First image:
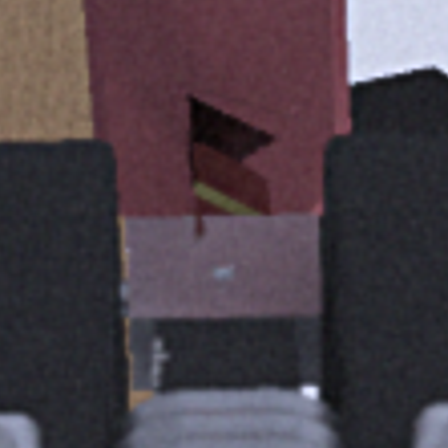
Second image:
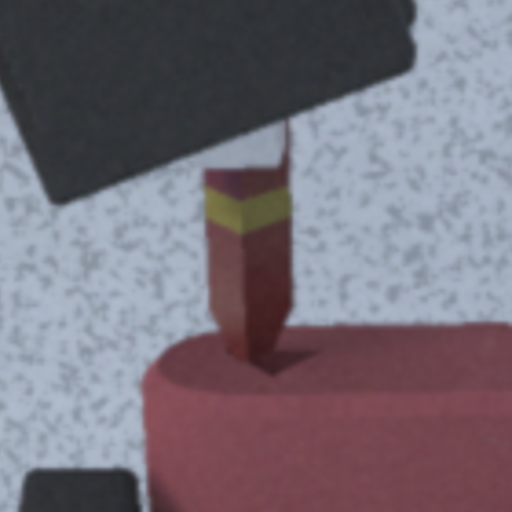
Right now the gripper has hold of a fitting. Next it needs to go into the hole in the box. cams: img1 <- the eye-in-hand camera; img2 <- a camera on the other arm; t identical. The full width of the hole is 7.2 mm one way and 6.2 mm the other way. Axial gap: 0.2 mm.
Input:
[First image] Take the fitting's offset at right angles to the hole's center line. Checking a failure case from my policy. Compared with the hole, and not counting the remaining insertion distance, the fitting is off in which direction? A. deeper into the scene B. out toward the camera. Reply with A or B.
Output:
A
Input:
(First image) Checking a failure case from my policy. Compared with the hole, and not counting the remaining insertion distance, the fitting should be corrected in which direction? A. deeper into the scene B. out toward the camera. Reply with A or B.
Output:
B
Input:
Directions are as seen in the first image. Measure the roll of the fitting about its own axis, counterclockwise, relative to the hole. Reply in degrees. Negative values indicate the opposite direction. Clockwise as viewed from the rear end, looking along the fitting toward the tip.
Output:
-1.7
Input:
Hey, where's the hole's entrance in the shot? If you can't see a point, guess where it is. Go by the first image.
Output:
(218, 141)
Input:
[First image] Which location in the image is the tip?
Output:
(219, 164)
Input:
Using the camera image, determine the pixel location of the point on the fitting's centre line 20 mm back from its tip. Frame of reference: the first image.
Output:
(223, 295)
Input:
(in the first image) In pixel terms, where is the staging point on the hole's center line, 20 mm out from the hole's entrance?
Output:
(223, 270)
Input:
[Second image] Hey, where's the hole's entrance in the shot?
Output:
(275, 357)
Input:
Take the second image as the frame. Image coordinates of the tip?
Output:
(250, 355)
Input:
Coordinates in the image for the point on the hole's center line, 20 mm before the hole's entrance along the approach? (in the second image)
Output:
(267, 61)
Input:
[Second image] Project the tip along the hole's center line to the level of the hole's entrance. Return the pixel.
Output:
(250, 357)
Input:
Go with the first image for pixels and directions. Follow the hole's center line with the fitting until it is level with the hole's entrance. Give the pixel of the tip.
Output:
(219, 163)
